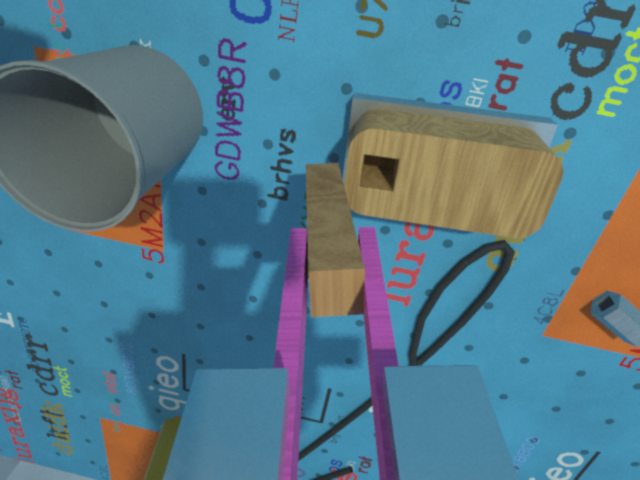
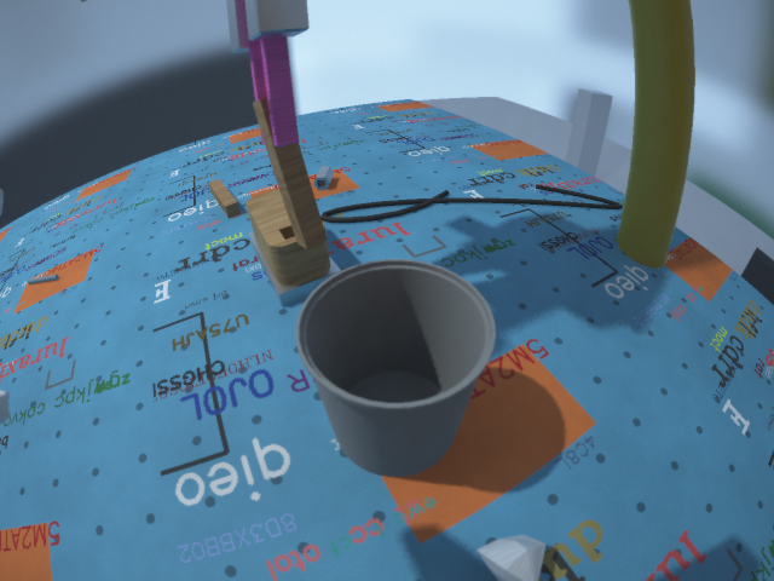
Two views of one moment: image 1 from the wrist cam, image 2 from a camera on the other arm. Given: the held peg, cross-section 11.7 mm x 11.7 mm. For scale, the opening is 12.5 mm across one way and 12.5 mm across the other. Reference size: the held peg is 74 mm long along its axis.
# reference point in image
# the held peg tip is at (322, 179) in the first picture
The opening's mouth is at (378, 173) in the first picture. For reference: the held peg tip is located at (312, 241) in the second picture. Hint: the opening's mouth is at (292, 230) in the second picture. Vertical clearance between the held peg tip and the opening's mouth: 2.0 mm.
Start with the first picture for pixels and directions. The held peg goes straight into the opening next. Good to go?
Not yet. Tilt the held peg's tail end 10.1° to the left and 6.2° further from the camera, pivoting on its tip. Turn it 7.5° clockwise, as seen from its tail end. Shift the held peg 19.2 mm to the right and 6.5 mm nearer to the camera. Then push it straight in.
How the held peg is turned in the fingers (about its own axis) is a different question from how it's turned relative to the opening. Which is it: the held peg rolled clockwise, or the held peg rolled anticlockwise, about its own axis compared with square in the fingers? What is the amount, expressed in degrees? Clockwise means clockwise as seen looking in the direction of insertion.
0.2° anticlockwise
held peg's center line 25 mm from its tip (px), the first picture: (325, 205)
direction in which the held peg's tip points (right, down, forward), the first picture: [-0.04, -0.45, 0.89]
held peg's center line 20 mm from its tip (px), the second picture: (300, 205)
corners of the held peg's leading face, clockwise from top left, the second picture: (297, 243), (317, 234), (327, 239), (307, 249)
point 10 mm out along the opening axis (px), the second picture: (289, 215)
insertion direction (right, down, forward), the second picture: [0.03, 0.74, 0.68]
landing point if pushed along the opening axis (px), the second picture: (312, 244)
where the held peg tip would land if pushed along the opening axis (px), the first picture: (323, 176)
